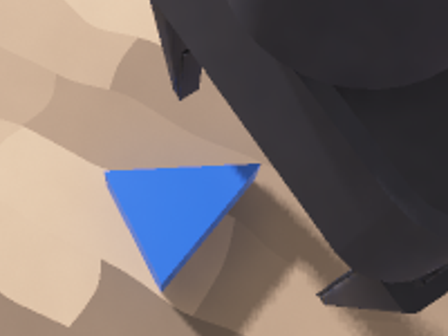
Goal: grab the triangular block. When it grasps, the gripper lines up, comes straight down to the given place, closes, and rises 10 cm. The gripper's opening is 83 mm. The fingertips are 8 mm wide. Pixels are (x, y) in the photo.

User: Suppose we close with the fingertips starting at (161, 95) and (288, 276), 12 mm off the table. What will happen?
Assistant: It's held firmly, and lifts cleanly.
